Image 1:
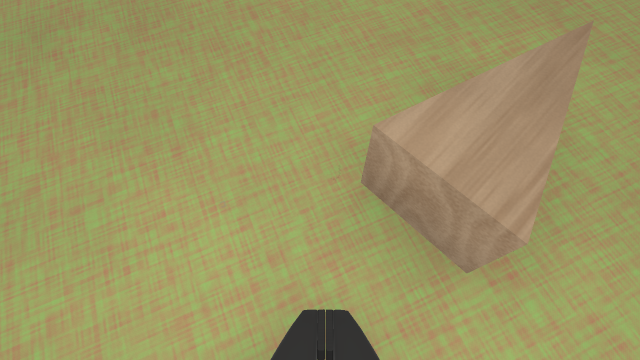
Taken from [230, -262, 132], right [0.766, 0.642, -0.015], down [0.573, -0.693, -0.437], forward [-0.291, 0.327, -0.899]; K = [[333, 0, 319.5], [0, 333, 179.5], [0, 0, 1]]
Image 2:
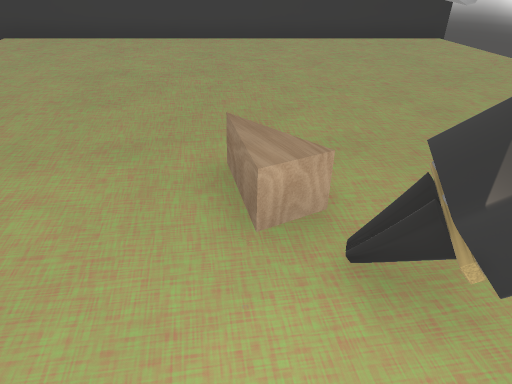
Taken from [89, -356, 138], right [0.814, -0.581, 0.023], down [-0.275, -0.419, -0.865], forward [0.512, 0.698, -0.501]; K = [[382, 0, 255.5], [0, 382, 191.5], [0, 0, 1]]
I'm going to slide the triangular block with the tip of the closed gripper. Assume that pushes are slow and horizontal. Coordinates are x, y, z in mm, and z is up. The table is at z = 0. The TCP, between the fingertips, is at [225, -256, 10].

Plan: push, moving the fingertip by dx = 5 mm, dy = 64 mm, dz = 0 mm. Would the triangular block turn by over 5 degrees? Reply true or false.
false

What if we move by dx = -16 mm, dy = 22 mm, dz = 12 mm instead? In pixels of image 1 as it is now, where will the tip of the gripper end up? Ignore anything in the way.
[329, 226]

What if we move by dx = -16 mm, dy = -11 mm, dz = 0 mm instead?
[270, 309]

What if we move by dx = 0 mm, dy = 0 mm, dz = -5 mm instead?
[325, 315]
